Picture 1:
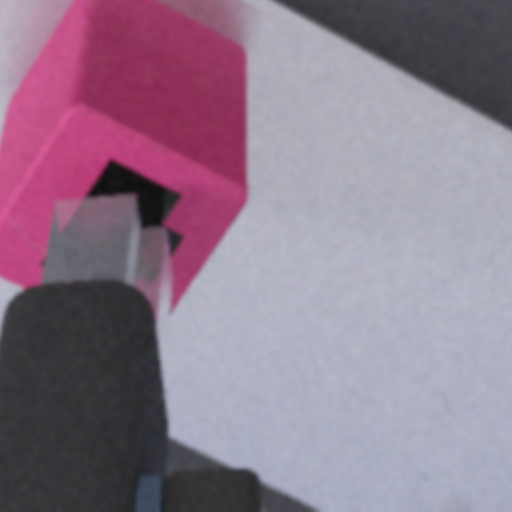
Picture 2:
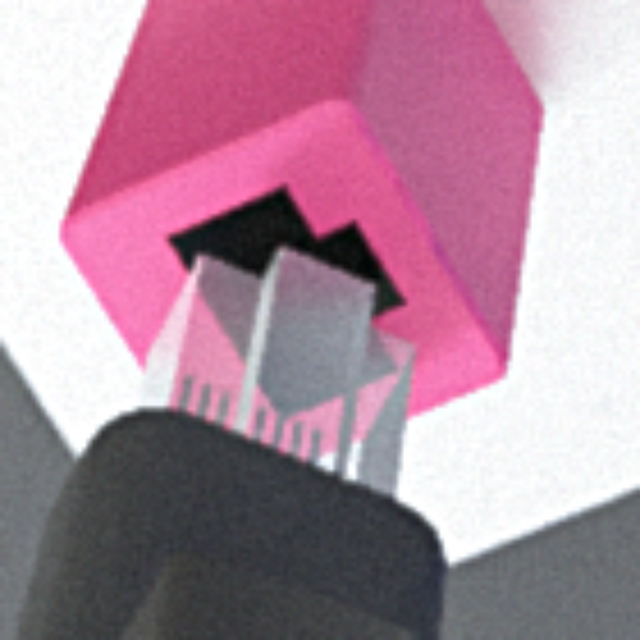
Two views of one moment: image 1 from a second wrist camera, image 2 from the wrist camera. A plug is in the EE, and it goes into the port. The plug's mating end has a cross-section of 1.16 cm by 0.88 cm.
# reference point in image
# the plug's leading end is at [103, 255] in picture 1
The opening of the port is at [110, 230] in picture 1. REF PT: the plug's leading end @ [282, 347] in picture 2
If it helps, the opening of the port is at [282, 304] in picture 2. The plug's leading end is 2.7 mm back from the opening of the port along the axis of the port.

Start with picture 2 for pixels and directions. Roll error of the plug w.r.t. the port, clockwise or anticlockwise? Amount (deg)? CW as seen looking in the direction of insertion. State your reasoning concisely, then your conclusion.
Across its tip, its midline runs from [175, 302] to [388, 392]
Matched to the port, that would run from [224, 258] to [339, 433]
So it's rolled about 36° anticlockwise
Final answer: 36° anticlockwise
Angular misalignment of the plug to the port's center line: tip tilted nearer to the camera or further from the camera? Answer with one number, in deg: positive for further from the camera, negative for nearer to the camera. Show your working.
If it were straight, the plug would be seen about 34° from end-on
It's seen about 36° from end-on
Its tail end leans 36 - 34 = 2° further from the camera, so its tip points nearer to the camera
Final answer: -2
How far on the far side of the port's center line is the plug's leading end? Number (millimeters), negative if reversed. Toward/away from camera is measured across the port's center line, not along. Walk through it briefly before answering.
Picture 2: tip at [282, 347], port at [282, 304]
Picture 1: tip at [103, 255], port at [110, 230]
Let g be the gap along the axis, d the offset away from picture 2's camera, and s the offset to the right in picture 2
s ≈ 0.5 mm
In picture 2 it looks 2.0 mm out along the axis: 0.55 g + 0.84 d = 2.0
In picture 1 it looks -0.4 mm across the axis (right is positive): -0.92 d + 0.4 s = -0.4
Solving: g = 2.6 mm, d = 0.7 mm
Final answer: +0.7
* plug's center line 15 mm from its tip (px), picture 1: [87, 371]
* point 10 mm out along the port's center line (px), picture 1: [103, 298]
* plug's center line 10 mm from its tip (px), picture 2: [259, 473]
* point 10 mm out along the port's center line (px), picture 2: [253, 418]
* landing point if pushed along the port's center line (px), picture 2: [290, 317]
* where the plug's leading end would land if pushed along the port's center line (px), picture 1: [105, 237]
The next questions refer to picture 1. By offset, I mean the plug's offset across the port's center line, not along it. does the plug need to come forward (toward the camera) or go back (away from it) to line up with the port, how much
forward, 0.7 mm
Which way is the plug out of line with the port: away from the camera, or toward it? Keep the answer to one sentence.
It is out of line away from the camera.
